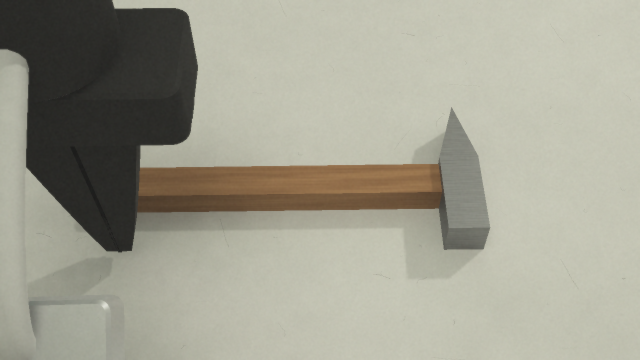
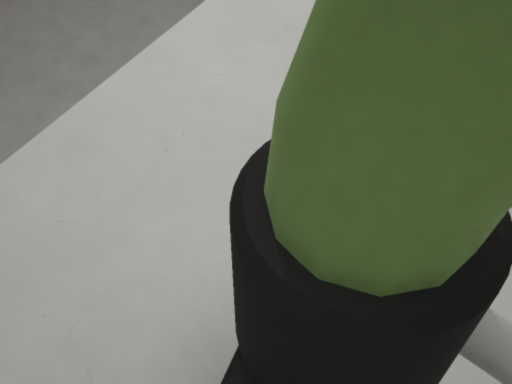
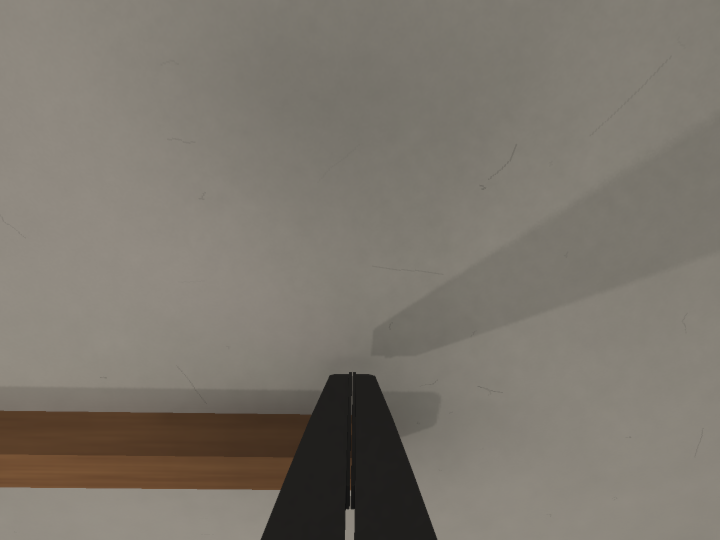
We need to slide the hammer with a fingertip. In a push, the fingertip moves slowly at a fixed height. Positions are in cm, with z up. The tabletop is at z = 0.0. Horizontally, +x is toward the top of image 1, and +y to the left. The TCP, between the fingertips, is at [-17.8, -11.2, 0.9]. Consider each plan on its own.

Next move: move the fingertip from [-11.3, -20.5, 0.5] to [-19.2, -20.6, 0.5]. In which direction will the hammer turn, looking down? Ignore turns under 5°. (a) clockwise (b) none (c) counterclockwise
c

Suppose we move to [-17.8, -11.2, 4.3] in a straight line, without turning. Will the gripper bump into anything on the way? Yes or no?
No

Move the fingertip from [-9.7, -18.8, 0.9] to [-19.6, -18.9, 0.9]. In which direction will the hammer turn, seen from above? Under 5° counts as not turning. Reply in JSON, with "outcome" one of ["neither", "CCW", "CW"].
{"outcome": "CCW"}
